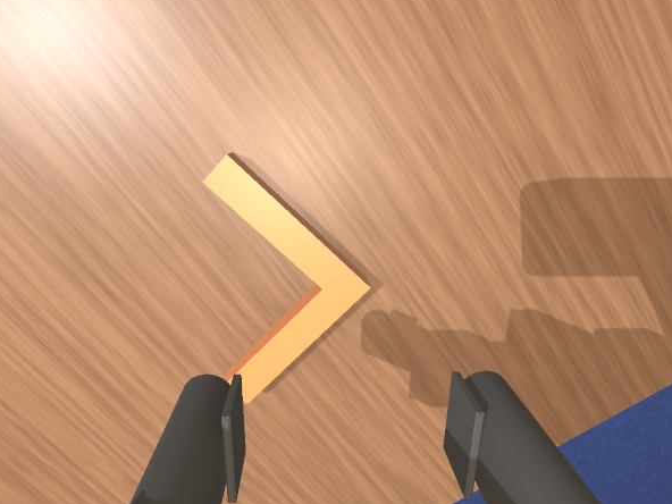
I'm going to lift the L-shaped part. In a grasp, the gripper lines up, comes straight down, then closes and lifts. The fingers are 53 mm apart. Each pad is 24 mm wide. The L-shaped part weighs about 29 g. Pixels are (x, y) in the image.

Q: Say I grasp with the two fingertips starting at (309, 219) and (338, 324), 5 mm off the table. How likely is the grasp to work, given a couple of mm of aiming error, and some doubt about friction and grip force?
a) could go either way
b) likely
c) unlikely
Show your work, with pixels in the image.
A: Way in: a finger hits the L-shaped part at (282, 230).
Answer: c
